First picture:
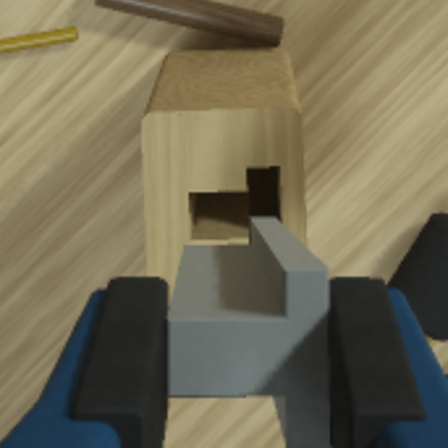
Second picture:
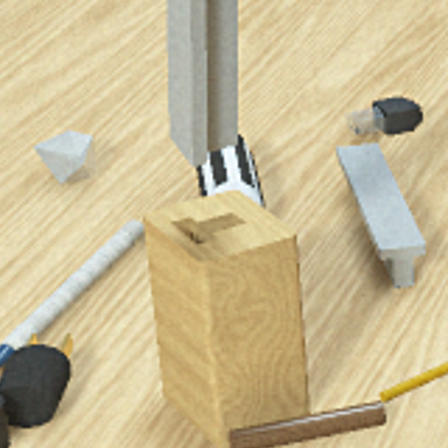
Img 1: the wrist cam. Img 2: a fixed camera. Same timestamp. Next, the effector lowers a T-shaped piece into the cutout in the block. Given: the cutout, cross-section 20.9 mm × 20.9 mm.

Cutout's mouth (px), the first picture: (235, 214)
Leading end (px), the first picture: (229, 265)
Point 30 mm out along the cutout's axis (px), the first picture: (234, 265)
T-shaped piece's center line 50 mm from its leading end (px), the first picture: (236, 296)
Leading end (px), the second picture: (206, 145)
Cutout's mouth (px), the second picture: (212, 225)
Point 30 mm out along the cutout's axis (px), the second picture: (204, 145)
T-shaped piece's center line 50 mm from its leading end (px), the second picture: (205, 22)
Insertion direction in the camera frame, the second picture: [-0.03, 0.90, 0.44]
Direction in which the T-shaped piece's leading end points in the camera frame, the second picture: [-0.16, 0.76, 0.63]
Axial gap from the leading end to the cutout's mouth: 30 mm
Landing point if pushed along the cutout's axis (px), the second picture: (214, 224)
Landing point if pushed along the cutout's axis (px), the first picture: (231, 216)
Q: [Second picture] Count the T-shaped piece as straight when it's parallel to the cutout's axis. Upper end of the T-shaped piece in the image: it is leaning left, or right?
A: right
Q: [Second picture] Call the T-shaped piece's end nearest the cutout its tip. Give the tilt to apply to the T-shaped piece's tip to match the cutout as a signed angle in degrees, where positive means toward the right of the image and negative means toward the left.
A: +3.9°
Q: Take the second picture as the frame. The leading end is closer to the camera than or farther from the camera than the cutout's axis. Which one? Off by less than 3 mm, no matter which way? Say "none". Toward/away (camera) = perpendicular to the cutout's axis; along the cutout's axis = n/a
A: none
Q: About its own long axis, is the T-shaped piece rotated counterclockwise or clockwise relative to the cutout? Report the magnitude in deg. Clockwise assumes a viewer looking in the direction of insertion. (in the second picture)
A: Clockwise, 2.0°
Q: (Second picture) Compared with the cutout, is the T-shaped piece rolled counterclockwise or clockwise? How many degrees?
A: Clockwise, 2.0°
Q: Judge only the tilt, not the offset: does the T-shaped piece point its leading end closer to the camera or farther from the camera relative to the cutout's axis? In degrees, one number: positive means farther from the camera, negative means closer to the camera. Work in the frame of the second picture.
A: 14.9
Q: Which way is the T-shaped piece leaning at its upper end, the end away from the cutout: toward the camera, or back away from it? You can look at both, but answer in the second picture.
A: Toward the camera
